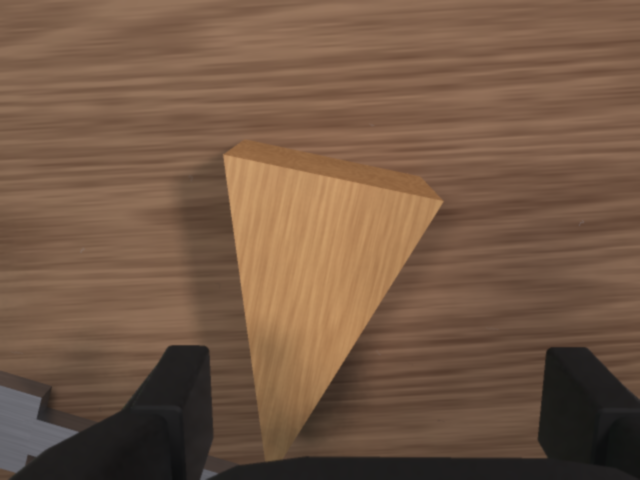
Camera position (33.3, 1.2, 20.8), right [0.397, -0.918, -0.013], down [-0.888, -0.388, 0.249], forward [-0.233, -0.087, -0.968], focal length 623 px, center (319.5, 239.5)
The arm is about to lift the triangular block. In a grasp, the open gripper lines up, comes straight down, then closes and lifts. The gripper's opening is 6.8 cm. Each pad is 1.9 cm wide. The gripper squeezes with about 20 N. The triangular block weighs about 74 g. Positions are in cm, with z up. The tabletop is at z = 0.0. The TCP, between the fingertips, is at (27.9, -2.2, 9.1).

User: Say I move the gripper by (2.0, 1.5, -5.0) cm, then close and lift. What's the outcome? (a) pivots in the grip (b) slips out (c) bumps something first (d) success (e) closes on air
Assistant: d

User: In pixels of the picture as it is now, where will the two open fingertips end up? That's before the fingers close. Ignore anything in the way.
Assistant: (220, 225) and (467, 226)
